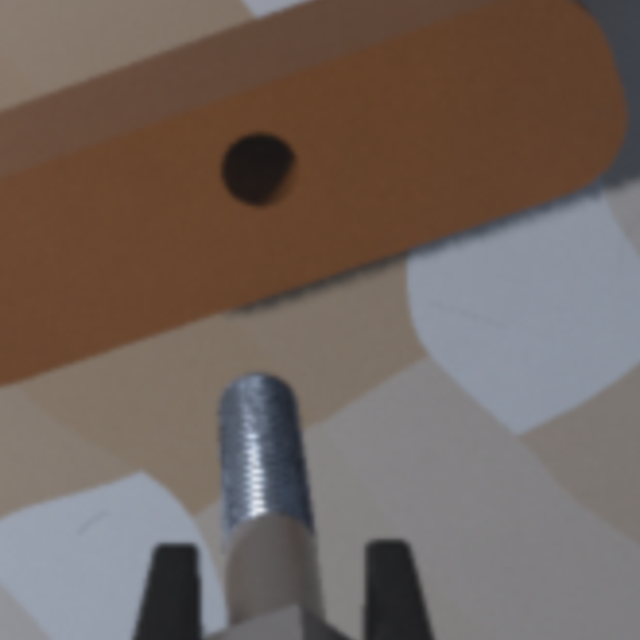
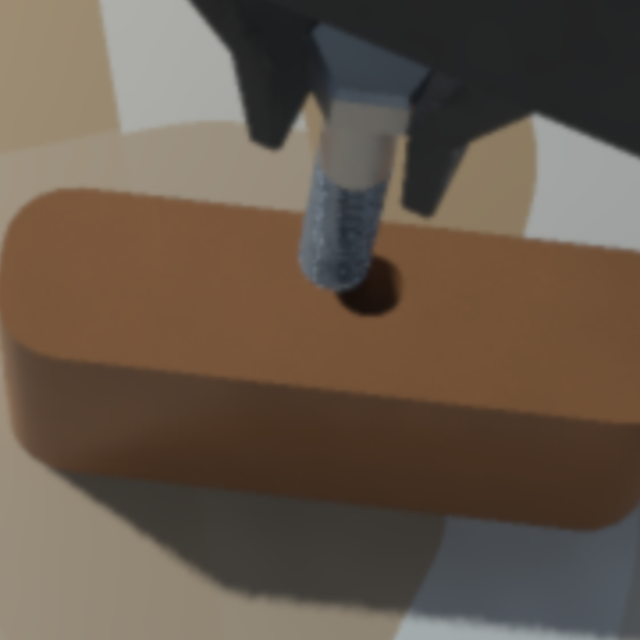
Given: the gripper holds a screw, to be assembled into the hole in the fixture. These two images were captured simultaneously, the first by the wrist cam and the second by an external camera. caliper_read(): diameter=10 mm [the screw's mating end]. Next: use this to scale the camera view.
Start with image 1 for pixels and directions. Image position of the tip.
(258, 406)

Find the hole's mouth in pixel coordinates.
(260, 170)

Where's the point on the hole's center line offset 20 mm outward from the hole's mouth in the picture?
(259, 217)

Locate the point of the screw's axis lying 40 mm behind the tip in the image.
(274, 599)

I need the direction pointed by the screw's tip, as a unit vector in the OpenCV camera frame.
[-0.06, -0.39, 0.92]

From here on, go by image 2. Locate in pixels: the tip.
(334, 258)

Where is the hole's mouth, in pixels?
(369, 285)

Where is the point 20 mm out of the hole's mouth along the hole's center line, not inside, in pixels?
(379, 222)

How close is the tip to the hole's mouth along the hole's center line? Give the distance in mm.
38.5 mm

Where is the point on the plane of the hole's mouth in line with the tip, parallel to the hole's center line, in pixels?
(317, 378)

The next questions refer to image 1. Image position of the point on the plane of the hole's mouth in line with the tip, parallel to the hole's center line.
(260, 289)

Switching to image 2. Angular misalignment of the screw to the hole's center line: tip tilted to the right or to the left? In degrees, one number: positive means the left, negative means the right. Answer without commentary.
+1.7

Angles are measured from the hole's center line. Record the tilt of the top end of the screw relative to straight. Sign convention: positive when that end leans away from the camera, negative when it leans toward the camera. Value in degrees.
-3.5°

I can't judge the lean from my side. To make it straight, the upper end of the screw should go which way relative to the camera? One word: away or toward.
away

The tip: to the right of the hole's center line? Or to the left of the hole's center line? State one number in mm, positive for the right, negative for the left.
-5.6

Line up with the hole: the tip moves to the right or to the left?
right

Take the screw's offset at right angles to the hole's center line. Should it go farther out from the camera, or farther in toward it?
Farther out from the camera, 16.8 mm.
